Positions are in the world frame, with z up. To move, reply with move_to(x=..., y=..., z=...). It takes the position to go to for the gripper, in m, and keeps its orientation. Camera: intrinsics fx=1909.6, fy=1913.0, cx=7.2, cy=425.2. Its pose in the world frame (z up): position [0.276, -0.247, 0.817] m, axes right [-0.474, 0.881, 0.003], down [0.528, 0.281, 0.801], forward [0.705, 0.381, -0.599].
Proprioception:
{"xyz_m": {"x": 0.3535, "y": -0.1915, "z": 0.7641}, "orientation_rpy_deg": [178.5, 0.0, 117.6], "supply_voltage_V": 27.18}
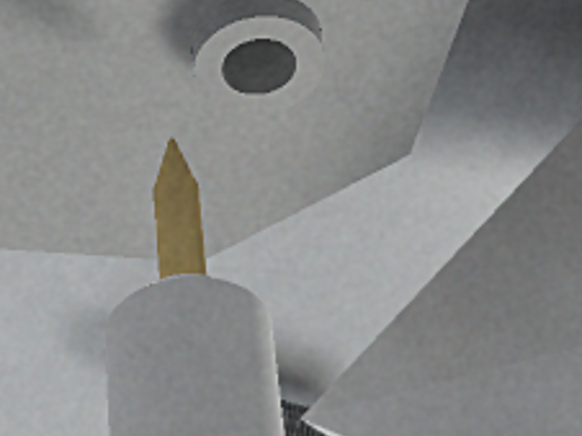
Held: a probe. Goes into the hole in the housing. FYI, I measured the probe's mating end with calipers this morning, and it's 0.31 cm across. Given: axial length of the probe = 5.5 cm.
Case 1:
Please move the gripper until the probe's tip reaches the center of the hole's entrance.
move_to(x=0.3474, y=-0.1881, z=0.7609)
